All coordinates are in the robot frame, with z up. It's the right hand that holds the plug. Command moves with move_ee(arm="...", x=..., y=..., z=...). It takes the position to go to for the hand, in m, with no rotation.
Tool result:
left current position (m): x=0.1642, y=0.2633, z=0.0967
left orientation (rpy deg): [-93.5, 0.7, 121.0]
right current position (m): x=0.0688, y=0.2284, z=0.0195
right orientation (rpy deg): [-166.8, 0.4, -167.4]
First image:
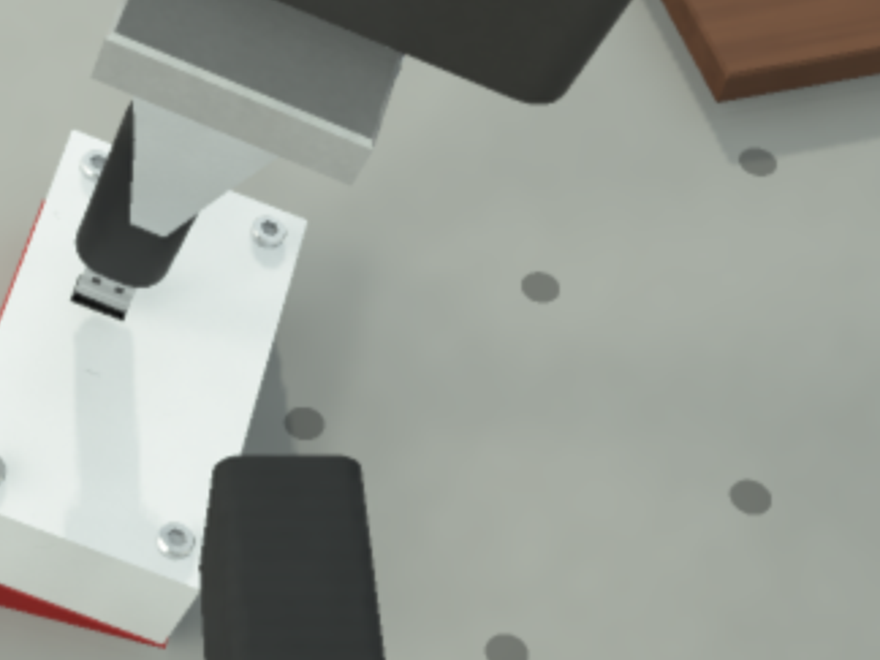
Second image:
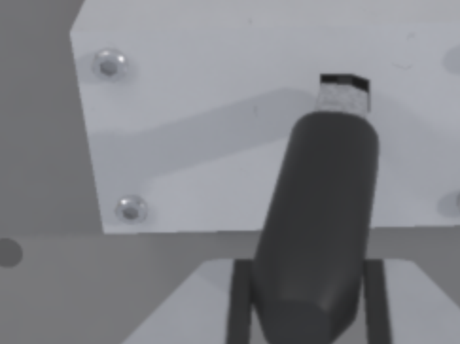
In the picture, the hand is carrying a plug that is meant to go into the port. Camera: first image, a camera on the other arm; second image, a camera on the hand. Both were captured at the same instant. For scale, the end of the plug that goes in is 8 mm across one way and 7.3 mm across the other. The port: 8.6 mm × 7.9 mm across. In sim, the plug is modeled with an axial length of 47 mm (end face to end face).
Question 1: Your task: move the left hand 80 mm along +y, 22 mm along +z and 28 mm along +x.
move_ee(arm="left", x=0.1922, y=0.3433, z=0.1187)
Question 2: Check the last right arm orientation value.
[-166.8, 0.4, -167.4]
